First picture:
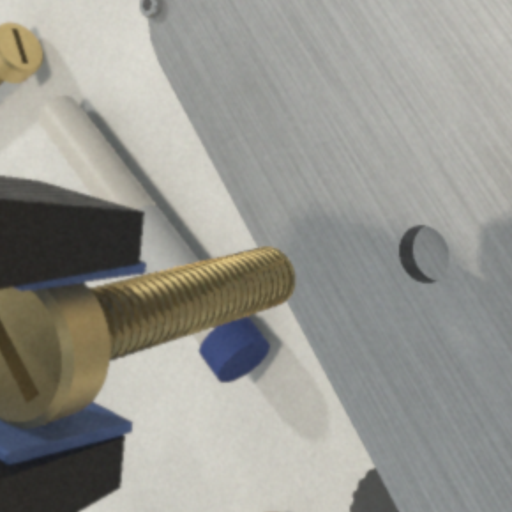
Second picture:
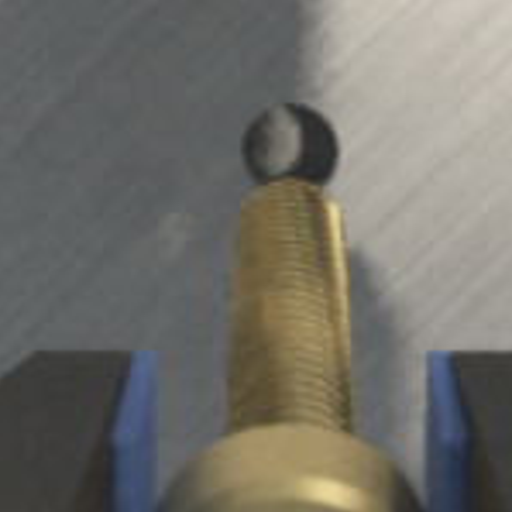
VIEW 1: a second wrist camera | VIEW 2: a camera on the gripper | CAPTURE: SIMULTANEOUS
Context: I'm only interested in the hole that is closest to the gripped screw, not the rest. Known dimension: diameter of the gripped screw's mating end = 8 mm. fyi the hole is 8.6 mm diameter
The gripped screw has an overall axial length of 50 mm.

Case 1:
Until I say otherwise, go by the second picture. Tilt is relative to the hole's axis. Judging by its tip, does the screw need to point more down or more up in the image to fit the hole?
down
